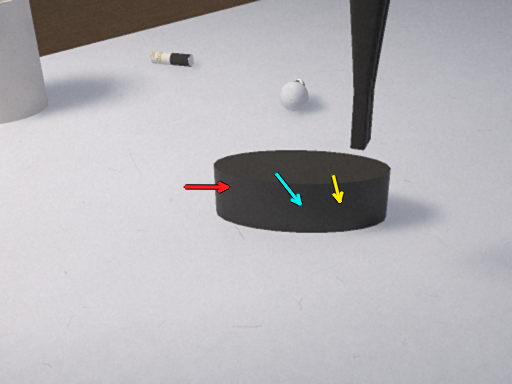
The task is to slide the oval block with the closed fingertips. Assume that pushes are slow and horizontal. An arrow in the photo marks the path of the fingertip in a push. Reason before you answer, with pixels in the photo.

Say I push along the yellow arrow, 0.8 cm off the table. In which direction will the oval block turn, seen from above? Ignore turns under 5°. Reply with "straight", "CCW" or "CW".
Center of mass: (300, 190)
Path: (333, 176) to (339, 201)
Looking along the push, its line passes 2.6 cm left of the center of mass.
Pushing on the left turns it clockwise.
Answer: CW
